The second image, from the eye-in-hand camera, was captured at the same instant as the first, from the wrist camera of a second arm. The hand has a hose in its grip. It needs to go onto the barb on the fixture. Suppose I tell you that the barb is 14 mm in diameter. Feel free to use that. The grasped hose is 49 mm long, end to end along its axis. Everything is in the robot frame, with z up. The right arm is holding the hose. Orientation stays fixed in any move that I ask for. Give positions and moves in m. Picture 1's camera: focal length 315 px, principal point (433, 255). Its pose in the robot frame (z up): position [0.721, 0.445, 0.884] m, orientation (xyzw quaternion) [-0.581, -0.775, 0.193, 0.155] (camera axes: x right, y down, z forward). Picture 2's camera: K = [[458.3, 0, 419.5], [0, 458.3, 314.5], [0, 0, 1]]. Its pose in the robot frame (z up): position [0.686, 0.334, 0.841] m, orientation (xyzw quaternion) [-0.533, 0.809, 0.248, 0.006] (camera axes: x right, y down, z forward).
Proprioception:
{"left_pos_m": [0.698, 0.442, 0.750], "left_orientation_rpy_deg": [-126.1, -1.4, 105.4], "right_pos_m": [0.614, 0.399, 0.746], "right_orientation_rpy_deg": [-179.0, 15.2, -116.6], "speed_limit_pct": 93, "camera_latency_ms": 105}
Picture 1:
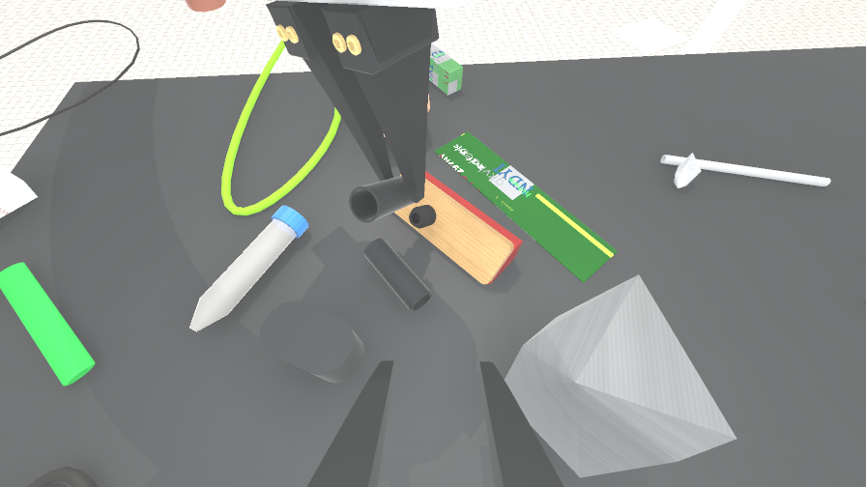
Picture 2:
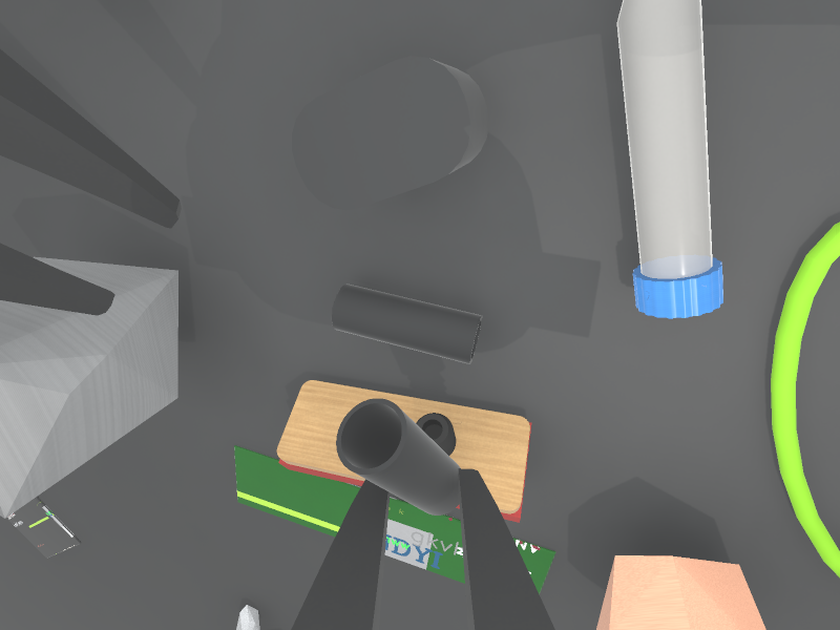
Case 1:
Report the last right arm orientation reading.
[-179.0, 15.2, -116.6]

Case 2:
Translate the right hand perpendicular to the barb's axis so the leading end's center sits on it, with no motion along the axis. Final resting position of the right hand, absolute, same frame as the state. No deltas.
[0.626, 0.401, 0.731]
